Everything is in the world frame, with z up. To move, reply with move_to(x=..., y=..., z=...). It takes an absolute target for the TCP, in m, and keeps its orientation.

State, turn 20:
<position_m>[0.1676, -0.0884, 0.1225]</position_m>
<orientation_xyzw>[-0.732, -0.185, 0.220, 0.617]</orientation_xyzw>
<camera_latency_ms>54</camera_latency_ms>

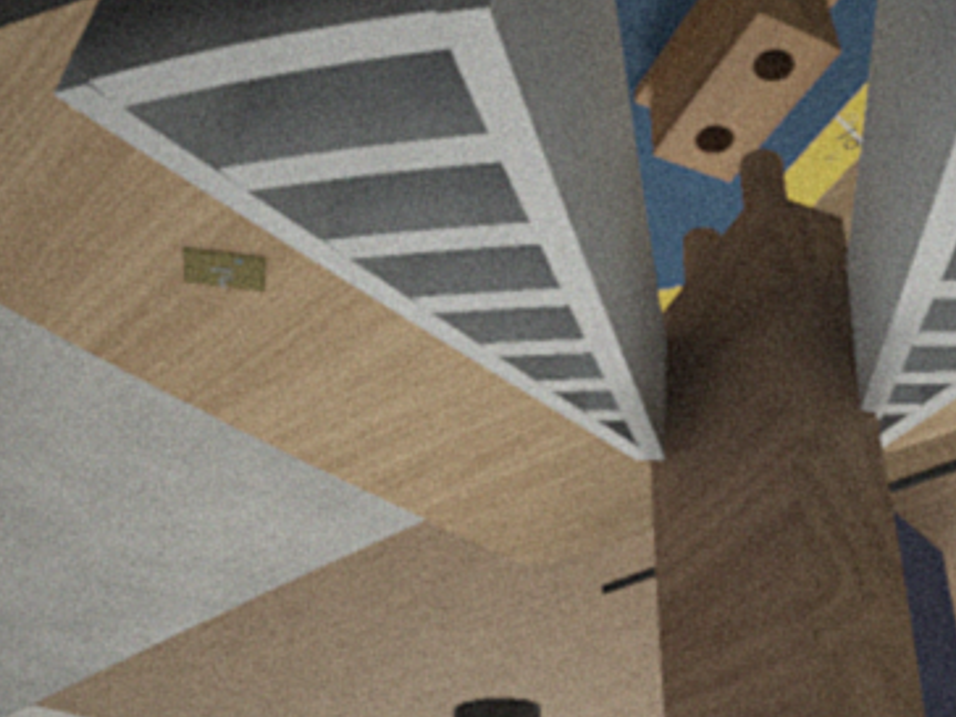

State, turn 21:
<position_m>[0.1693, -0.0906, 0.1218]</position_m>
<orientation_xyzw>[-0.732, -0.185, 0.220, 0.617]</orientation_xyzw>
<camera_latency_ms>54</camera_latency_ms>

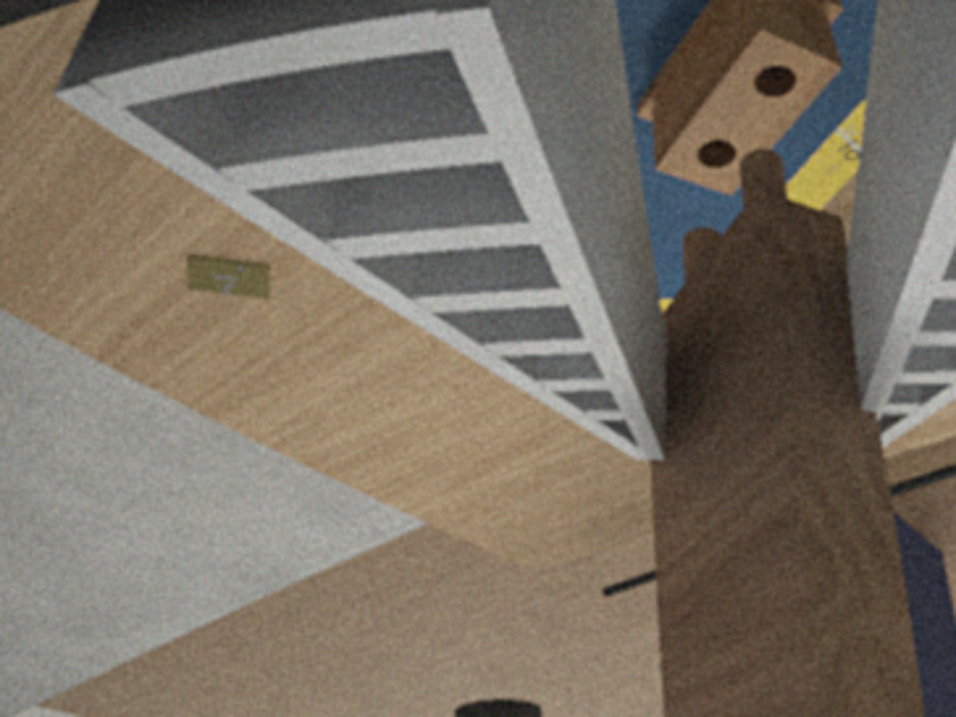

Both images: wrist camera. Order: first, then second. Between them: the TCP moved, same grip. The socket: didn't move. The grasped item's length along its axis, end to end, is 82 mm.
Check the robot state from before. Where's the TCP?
[0.1693, -0.0906, 0.1218]
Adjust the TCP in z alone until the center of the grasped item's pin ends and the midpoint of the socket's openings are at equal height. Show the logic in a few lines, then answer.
Now at [0.1693, -0.0906, 0.1218]
Move by [0.0000, 0.0000, -0.0211]
x: 0.1693 + 0.0000 = 0.1693
y: -0.0906 + 0.0000 = -0.0906
z: 0.1218 - 0.0211 = 0.1007
Answer: move_to(x=0.1693, y=-0.0906, z=0.1007)
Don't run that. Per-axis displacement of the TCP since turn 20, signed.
[0.0017, -0.0022, -0.0007]
